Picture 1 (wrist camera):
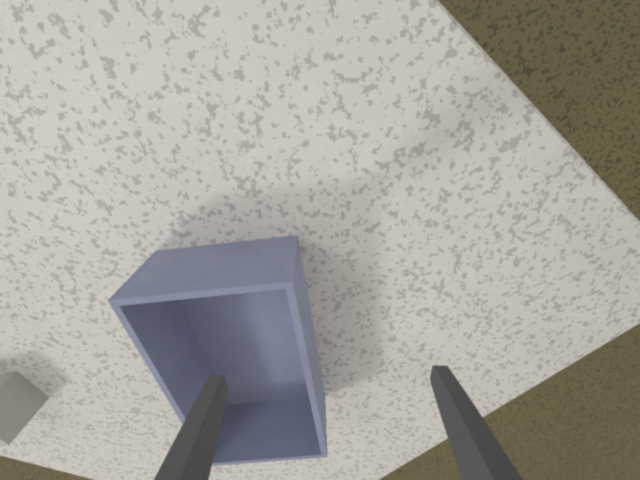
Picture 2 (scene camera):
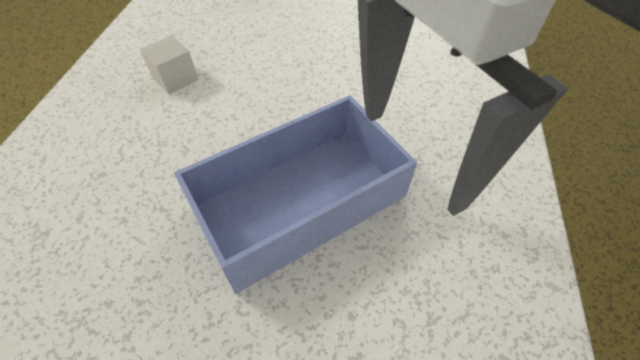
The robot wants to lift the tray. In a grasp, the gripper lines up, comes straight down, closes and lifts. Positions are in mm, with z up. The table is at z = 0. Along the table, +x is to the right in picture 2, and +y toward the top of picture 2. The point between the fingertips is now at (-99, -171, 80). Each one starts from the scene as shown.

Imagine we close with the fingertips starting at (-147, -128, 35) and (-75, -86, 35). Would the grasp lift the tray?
Yes

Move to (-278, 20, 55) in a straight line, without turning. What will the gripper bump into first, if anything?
Nothing

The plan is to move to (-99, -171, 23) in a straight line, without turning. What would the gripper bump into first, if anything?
Nothing

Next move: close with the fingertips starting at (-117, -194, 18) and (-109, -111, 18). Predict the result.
A finger hits the tray on the way in.

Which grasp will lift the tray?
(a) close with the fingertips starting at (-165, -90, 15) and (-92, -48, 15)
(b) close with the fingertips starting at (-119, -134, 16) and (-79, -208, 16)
(b)
